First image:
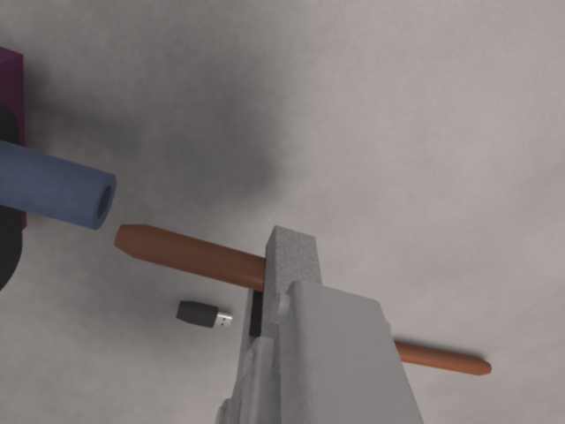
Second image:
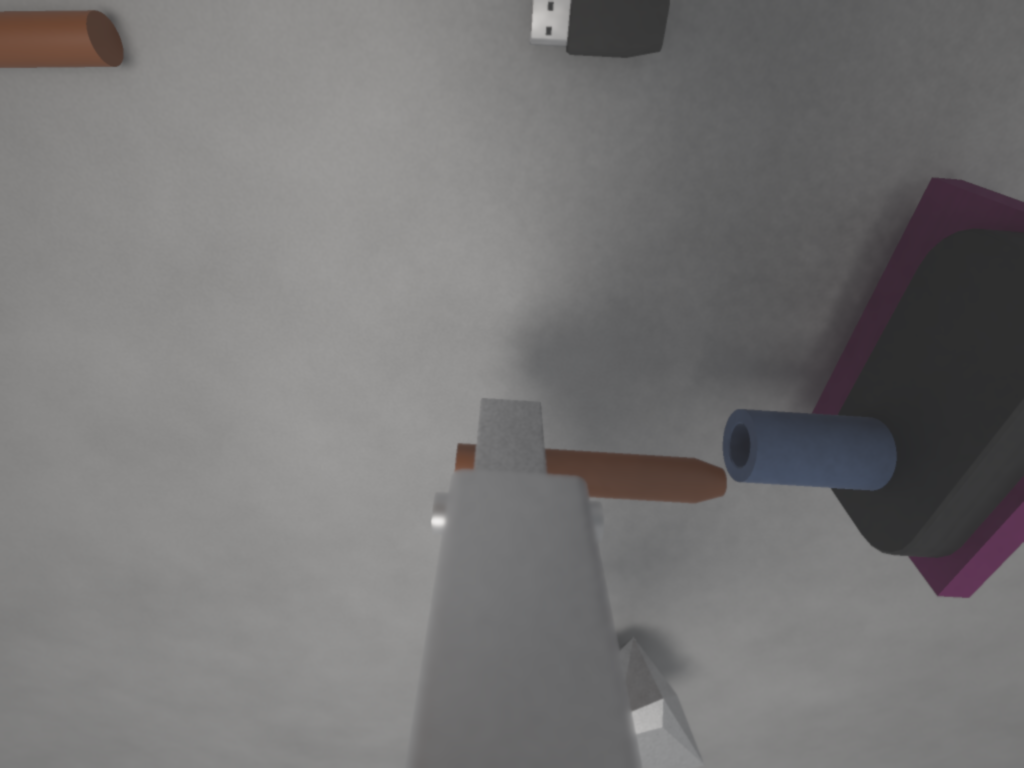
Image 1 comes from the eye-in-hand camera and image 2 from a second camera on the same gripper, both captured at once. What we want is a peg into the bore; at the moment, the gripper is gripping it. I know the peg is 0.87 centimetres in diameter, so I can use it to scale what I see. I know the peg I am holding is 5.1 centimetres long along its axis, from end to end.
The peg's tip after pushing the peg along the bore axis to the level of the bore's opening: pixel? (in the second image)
[758, 484]

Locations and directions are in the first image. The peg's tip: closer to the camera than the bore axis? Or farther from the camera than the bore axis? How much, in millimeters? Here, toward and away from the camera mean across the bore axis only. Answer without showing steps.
Closer, 8.5 mm

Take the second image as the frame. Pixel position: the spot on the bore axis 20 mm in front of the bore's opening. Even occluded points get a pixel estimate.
[645, 439]

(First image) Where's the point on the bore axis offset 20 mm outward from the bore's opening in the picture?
[180, 223]

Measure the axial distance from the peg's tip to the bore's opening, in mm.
7.5 mm

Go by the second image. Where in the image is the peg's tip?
[720, 482]

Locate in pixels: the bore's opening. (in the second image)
[738, 445]

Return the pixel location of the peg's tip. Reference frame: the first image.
[118, 235]

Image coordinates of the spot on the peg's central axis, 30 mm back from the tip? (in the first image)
[237, 267]

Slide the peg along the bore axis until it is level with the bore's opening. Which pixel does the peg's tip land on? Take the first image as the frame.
[86, 226]

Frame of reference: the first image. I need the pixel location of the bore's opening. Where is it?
[104, 202]

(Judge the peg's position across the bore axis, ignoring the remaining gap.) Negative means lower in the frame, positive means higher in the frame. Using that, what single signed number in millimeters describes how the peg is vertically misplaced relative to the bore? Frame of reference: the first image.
-7.1 mm

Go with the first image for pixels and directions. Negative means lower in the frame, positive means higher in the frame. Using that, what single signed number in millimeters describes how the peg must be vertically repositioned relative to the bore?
+7.1 mm
